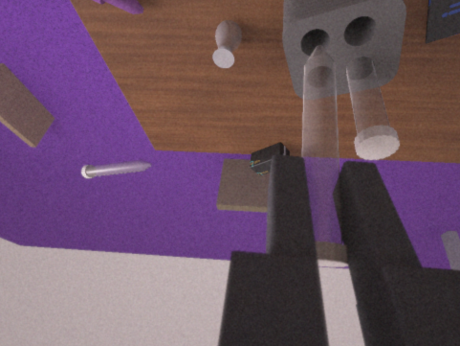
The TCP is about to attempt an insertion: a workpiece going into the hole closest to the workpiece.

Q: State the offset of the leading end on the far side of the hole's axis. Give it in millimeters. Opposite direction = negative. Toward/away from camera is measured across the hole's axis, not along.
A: -2.7
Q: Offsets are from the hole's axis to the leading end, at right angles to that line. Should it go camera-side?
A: No.
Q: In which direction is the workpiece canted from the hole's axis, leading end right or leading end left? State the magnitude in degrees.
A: right, 3°
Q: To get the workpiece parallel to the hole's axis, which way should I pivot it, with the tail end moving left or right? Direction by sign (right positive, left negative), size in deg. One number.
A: +3
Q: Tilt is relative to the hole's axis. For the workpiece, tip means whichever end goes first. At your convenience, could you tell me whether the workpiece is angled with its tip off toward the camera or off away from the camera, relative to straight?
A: Toward
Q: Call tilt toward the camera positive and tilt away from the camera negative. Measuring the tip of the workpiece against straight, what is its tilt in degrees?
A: +7°
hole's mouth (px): (315, 43)
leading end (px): (319, 48)
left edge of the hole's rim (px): (300, 46)
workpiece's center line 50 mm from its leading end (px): (319, 121)
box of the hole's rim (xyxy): [300, 28, 330, 56]
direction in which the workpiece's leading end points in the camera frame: [0.10, -0.91, 0.41]
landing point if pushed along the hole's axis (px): (318, 38)
